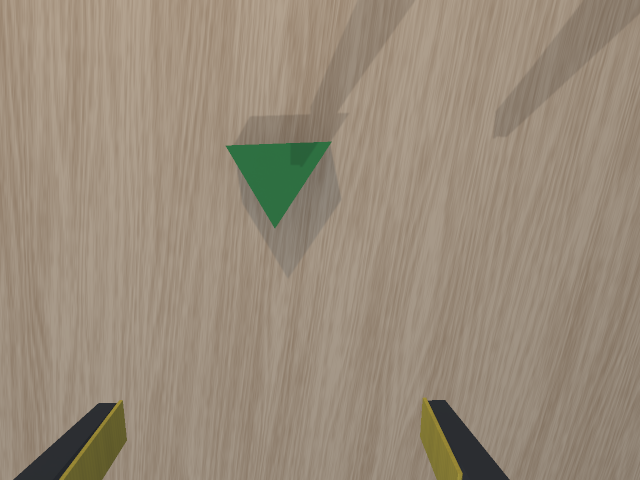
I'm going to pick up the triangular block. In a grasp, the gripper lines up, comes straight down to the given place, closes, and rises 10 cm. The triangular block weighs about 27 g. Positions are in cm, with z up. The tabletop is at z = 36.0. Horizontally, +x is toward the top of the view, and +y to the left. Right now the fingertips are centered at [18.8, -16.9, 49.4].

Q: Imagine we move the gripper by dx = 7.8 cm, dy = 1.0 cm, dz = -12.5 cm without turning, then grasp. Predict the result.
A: It's held firmly, and lifts cleanly.

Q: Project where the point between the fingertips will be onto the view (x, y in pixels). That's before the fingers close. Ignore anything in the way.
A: [271, 156]
